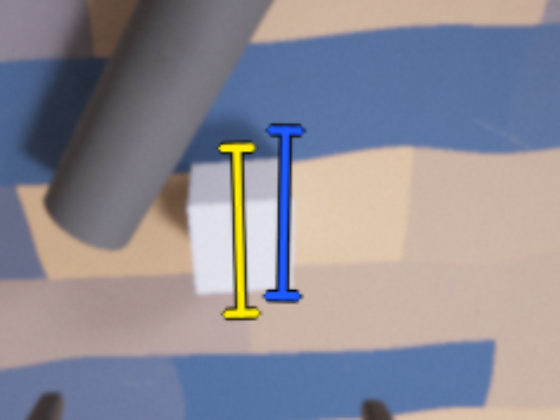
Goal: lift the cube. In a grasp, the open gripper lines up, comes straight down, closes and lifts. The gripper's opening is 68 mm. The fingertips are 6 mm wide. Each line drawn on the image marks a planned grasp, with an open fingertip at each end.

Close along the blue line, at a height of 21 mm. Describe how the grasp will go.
It's held firmly, and lifts cleanly.
